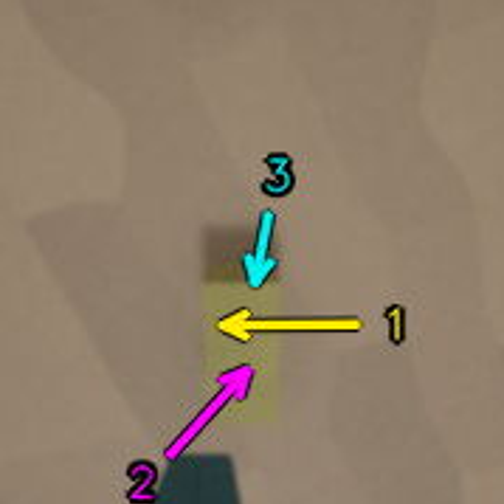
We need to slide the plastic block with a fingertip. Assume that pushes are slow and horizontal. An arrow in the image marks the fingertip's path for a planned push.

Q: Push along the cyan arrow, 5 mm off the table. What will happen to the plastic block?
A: It slides along with almost no turn.

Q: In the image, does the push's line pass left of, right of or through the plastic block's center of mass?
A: Through it

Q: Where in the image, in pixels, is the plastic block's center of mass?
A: (242, 345)

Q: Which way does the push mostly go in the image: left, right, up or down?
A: down

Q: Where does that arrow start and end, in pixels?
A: From (268, 214) to (255, 282)
